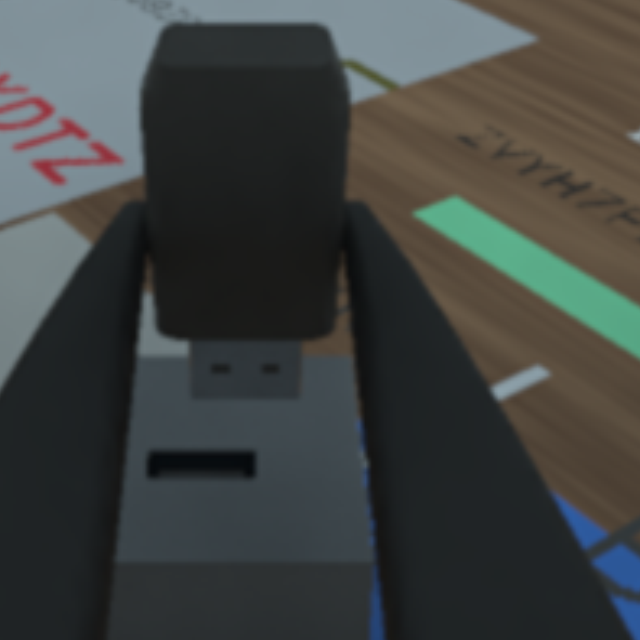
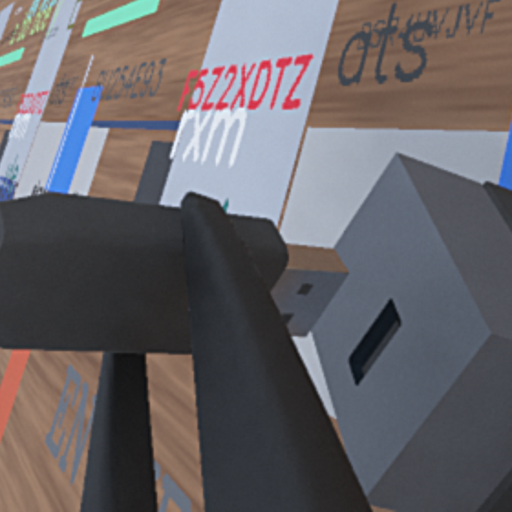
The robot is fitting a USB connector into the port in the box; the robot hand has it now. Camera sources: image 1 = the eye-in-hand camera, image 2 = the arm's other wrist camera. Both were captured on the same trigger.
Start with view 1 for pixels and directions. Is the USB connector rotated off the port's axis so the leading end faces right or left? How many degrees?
0°
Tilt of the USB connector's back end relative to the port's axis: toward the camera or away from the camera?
toward
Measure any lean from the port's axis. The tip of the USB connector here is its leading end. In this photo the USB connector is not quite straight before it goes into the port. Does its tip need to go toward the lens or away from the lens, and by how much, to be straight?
Toward the lens, 16°
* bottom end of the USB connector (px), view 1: (245, 383)
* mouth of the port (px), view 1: (201, 464)
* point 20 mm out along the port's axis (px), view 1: (198, 320)
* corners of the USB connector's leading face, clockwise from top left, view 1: (191, 367), (300, 367), (301, 400), (190, 400)
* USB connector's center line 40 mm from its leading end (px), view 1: (245, 116)
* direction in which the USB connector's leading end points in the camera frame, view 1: [0.00, 0.69, 0.73]
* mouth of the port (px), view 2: (374, 342)
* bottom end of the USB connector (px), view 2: (321, 293)
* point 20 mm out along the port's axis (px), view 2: (247, 303)
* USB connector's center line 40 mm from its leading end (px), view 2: (47, 272)
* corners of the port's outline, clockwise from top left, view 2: (391, 296), (402, 323), (356, 387), (347, 359)
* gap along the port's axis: 11.4 mm
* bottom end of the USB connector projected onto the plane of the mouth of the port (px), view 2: (392, 315)
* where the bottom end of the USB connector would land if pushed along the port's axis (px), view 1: (245, 463)
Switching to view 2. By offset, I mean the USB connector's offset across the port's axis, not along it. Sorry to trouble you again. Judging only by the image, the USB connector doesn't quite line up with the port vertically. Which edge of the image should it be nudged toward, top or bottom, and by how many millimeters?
Bottom, 4.1 mm
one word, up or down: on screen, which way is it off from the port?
up
